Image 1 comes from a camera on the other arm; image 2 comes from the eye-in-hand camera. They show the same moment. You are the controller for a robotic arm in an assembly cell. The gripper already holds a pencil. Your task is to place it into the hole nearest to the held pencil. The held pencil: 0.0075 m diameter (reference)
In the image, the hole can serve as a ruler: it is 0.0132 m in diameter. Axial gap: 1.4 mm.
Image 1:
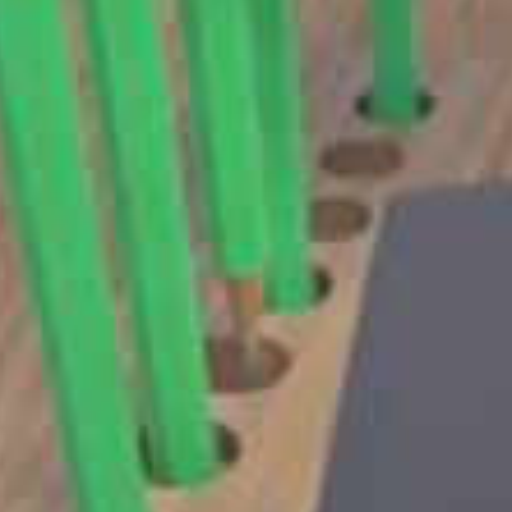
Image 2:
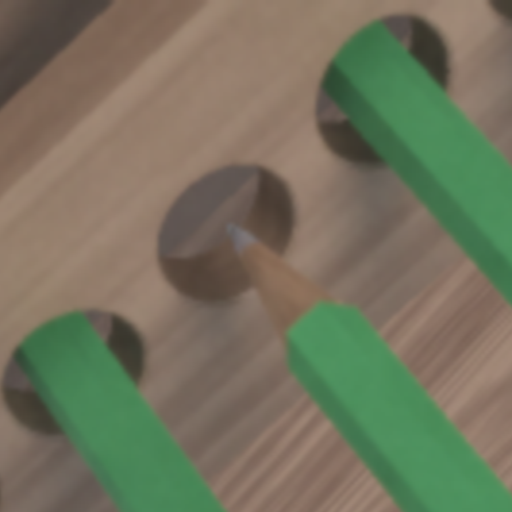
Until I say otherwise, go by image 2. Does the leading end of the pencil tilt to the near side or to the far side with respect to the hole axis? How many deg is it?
0°
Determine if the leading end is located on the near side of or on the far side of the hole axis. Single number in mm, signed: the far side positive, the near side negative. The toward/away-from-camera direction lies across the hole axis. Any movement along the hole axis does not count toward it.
-2
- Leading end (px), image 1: (250, 359)
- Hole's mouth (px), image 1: (237, 361)
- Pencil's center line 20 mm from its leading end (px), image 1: (235, 222)
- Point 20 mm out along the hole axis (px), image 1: (222, 226)
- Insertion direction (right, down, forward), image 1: [0.03, 0.78, 0.63]
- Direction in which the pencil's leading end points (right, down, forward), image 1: [0.04, 0.77, 0.64]
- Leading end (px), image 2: (230, 226)
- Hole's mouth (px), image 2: (229, 238)
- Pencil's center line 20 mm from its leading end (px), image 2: (353, 377)
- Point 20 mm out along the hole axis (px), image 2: (348, 387)
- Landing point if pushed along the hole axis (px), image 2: (222, 216)
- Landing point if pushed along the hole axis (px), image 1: (251, 368)
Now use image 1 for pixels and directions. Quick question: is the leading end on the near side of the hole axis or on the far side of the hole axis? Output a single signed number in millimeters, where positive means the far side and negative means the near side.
-2
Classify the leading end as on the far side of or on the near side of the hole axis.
Near side
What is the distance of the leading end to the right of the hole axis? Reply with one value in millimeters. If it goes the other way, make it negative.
2
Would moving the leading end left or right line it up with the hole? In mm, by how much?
Left, 2 mm
